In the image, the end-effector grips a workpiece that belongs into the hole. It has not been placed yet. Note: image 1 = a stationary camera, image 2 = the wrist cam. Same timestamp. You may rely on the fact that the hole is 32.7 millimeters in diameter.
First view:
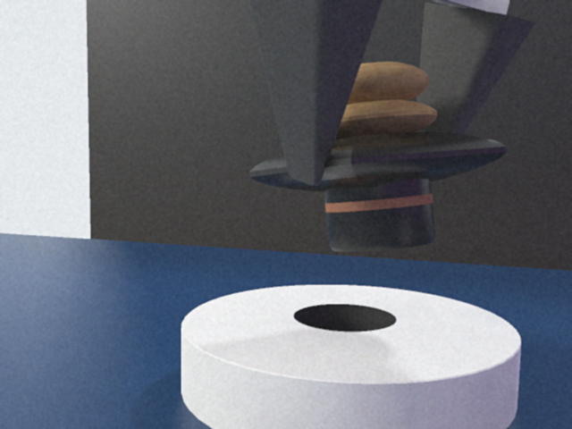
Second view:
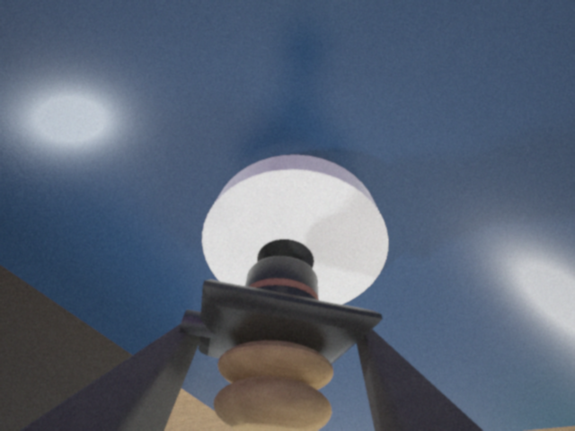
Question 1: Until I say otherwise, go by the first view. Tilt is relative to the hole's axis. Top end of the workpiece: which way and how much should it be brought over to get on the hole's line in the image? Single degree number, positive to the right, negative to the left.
7°
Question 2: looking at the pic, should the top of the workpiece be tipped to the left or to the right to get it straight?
right
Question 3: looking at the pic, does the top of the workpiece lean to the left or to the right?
left
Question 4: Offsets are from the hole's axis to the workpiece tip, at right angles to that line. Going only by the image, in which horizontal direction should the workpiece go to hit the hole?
Leftward
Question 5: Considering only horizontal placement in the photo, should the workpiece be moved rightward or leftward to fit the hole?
It should be moved leftward.
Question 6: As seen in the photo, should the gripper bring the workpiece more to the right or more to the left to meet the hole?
It should bring it more to the left.
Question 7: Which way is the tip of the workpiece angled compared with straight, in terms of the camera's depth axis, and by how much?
Toward the camera, 5°
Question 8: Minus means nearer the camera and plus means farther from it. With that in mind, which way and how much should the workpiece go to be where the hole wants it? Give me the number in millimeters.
+7.8 mm
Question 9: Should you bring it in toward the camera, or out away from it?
Out away from it
